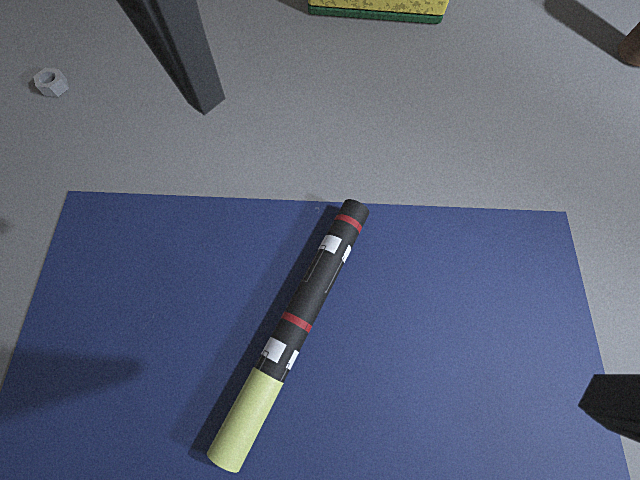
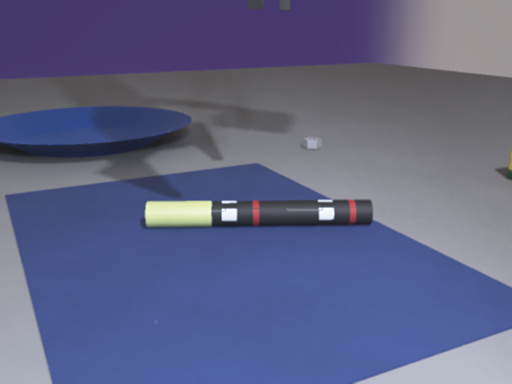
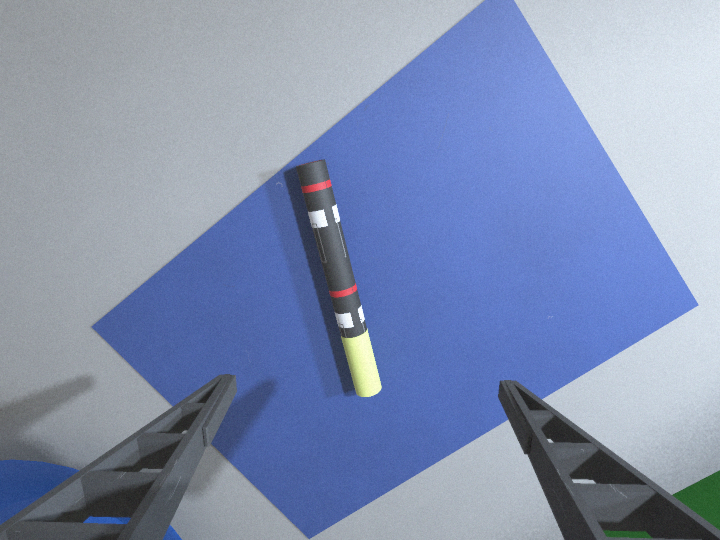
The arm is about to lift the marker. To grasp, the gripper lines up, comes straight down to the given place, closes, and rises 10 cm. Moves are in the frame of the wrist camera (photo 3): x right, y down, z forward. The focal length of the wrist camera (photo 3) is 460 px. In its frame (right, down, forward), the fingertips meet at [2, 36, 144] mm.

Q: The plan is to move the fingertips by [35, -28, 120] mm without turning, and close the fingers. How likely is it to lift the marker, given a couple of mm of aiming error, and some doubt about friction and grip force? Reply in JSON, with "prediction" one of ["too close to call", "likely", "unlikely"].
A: {"prediction": "unlikely"}
